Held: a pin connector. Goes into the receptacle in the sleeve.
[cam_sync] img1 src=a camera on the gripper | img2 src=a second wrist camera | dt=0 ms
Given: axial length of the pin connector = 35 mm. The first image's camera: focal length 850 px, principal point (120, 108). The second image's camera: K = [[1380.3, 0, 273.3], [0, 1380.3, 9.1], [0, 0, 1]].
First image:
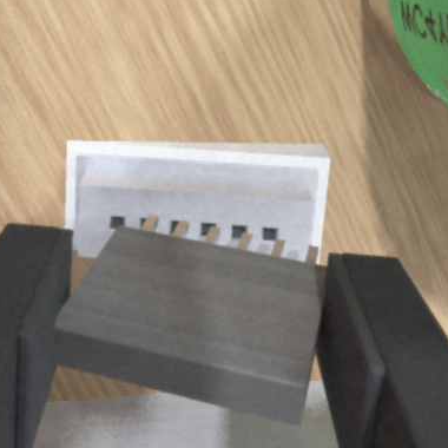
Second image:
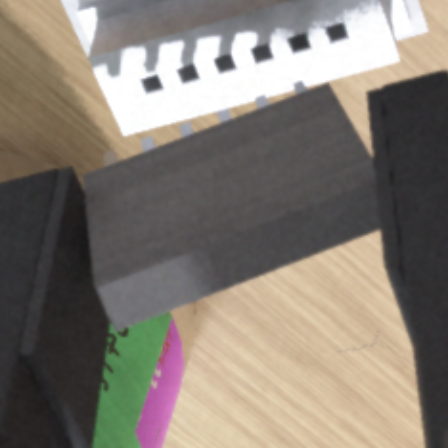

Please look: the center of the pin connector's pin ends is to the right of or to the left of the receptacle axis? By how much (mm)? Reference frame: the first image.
right, 6 mm
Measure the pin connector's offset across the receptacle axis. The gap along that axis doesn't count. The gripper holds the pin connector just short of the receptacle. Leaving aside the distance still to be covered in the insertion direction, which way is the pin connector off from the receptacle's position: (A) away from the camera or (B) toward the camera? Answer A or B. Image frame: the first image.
B
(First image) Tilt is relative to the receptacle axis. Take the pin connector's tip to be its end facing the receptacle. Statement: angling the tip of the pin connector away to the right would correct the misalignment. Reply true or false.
false
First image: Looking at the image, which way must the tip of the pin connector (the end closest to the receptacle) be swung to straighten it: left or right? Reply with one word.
left
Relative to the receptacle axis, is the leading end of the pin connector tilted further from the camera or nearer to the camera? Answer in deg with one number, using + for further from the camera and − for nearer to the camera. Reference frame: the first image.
-7
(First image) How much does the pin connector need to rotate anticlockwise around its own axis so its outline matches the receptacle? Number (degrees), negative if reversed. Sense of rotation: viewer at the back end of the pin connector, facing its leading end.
1
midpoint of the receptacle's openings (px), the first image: (192, 229)
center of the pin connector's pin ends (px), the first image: (231, 234)
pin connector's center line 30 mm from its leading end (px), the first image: (181, 349)
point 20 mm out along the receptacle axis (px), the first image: (191, 282)
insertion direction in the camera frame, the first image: [0.09, -0.24, 0.97]
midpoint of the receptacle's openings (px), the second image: (243, 59)
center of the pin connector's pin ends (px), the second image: (205, 121)
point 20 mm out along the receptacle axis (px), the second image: (240, 151)
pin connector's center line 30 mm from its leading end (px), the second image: (241, 231)
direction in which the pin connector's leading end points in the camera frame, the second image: [-0.18, -0.32, 0.93]
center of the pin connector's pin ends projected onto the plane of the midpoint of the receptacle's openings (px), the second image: (207, 87)
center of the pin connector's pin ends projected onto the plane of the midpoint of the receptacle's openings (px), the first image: (230, 216)
